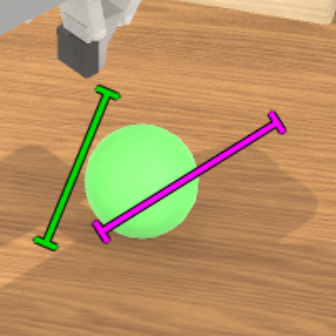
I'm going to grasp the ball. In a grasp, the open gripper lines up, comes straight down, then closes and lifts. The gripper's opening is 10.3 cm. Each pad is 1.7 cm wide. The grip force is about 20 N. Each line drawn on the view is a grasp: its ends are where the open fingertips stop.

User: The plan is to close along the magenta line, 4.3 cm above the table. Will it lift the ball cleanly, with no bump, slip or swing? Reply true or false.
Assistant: false
